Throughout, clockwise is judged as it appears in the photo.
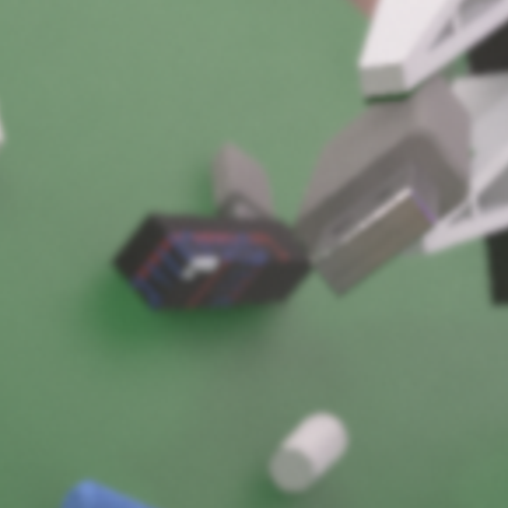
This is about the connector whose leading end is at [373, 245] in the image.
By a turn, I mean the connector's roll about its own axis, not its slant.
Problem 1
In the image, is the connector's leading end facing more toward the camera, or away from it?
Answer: Toward
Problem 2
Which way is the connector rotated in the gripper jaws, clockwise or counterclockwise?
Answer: Counterclockwise
